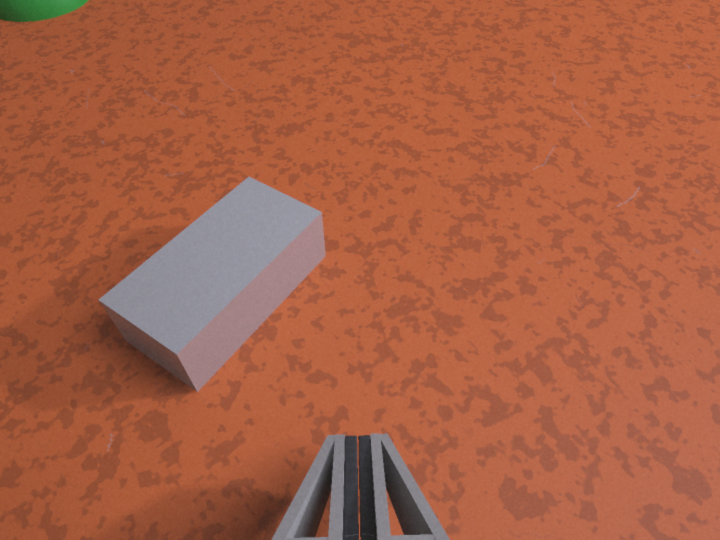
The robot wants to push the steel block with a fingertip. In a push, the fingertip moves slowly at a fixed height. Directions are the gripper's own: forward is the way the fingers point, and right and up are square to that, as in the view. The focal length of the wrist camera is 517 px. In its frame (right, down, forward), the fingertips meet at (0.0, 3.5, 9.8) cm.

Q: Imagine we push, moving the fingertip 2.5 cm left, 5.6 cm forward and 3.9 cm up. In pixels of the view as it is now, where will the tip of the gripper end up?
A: (262, 204)

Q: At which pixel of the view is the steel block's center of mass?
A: (225, 275)

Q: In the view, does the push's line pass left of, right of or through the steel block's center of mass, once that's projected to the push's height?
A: Right of it

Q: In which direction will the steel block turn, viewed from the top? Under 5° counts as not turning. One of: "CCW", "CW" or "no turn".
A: CCW

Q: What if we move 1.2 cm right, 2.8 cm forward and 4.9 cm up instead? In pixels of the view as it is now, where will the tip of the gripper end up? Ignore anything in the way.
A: (408, 175)

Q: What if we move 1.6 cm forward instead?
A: (357, 408)
